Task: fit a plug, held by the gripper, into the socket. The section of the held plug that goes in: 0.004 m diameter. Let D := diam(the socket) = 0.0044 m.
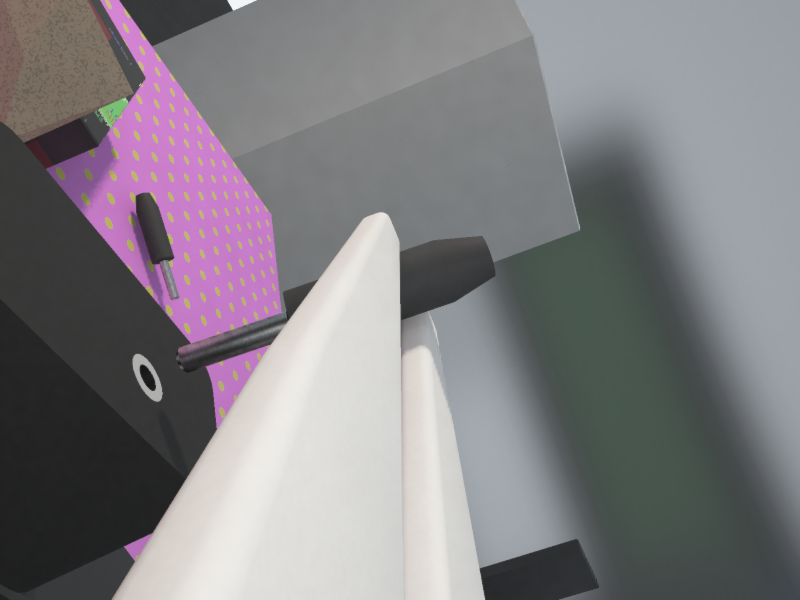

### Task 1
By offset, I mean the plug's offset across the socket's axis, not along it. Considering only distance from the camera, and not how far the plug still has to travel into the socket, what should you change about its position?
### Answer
Move it closer to the camera
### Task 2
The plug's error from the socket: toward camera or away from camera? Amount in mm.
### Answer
Away from camera, 1 mm.
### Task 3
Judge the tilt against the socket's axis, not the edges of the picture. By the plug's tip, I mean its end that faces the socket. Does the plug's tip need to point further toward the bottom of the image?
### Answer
Yes
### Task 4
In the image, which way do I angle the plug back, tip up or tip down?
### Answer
Tip down
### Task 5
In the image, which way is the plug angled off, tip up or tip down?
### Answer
Tip up
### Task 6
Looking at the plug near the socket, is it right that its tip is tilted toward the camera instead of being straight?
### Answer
Yes
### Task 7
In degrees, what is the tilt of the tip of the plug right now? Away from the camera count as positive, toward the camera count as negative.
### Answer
-3.0°
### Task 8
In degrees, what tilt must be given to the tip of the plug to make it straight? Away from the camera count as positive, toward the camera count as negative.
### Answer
+3.0°
